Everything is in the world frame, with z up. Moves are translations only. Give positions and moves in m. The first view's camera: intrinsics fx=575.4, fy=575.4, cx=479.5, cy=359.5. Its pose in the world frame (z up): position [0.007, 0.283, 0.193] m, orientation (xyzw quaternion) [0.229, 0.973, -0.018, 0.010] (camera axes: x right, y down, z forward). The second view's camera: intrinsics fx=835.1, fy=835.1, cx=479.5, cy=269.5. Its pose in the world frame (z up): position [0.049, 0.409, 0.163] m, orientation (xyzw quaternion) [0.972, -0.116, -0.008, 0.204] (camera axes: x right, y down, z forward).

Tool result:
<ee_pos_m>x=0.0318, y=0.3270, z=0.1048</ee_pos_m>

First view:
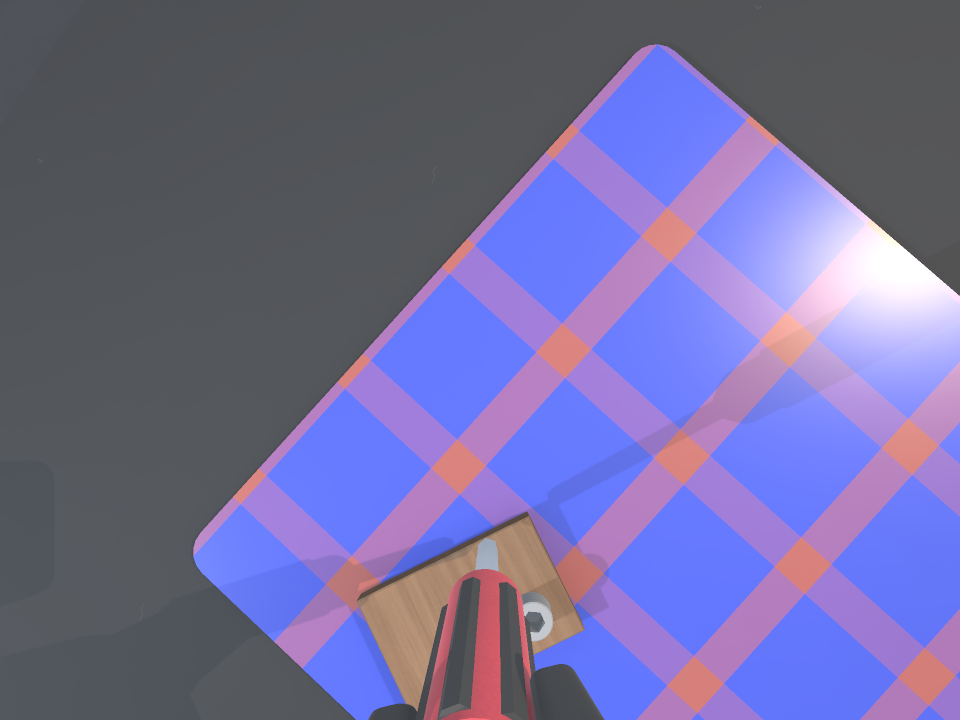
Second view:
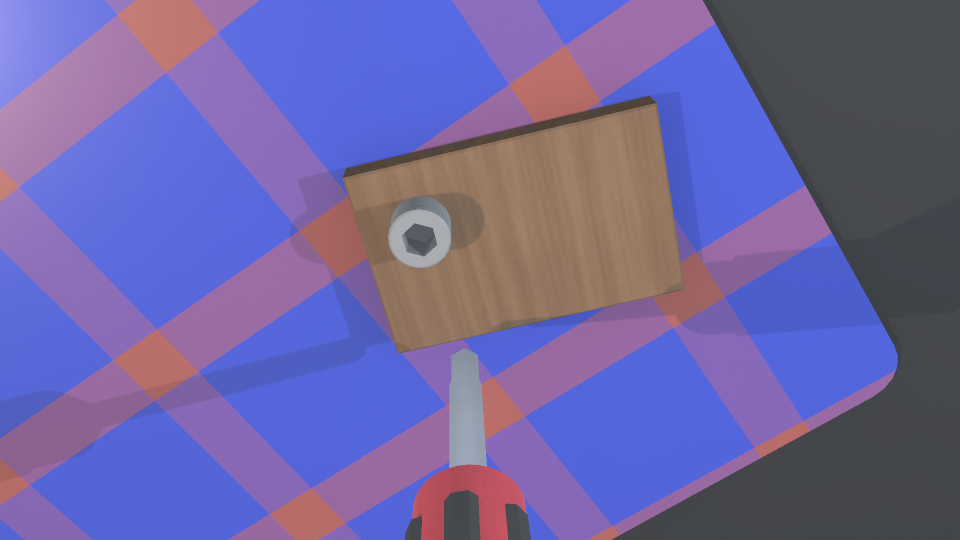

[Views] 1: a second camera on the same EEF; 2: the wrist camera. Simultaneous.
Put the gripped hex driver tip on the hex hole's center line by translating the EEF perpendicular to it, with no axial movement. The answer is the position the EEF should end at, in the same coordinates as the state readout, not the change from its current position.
x=0.0295, y=0.3536, z=0.1048

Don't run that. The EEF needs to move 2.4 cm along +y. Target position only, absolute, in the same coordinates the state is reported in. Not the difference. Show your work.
Now at x=0.0318, y=0.3270, z=0.1048
Move by x=0.0000, y=0.0240, z=0.0000
x: 0.0318 + 0.0000 = 0.0318
y: 0.3270 + 0.0240 = 0.3510
z: 0.1048 + 0.0000 = 0.1048
So: x=0.0318, y=0.3510, z=0.1048
